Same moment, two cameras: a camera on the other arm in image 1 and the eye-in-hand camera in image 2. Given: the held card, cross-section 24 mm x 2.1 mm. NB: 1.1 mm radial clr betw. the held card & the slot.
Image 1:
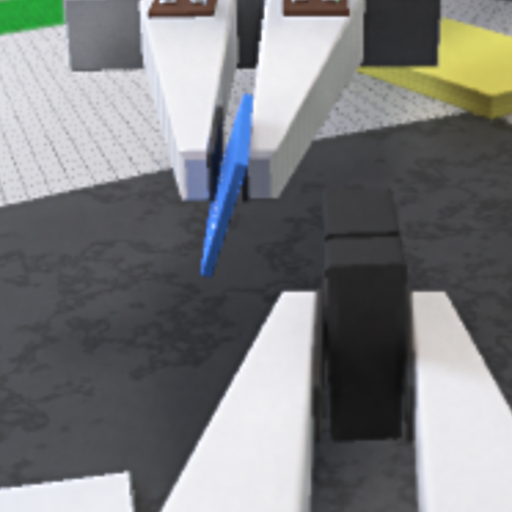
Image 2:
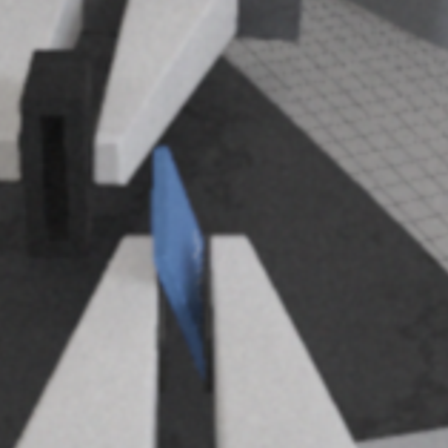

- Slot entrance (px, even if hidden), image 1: [357, 276]
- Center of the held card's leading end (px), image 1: [223, 222]
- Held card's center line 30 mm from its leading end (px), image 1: [231, 150]
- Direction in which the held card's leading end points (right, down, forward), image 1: [0.06, 0.59, -0.80]
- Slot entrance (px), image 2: [54, 181]
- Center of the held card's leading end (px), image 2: [183, 207]
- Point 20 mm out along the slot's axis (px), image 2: [44, 241]
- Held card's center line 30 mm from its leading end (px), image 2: [186, 315]
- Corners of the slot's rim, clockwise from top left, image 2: [39, 116], [63, 116], [68, 242], [46, 242]
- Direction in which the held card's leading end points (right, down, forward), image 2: [0.00, -0.60, 0.80]
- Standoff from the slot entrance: 14 mm
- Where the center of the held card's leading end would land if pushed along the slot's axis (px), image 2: [181, 166]
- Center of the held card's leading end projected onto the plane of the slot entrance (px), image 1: [219, 265]
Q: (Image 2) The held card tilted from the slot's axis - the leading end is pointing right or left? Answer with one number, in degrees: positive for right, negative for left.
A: 0
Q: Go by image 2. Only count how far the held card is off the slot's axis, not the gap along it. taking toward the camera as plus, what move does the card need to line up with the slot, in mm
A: -5 mm
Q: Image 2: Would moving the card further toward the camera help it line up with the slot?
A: No
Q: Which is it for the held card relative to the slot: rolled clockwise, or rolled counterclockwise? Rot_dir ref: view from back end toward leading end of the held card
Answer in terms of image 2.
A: Counterclockwise
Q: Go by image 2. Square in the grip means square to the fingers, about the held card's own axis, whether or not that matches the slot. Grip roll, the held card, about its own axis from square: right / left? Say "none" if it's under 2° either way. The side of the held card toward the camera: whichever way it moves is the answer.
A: Left
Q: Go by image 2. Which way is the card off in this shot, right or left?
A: It's off to the right.
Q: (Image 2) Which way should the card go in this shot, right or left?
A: It should go left.
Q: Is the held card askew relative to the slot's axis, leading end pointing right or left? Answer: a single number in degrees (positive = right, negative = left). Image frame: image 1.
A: 0
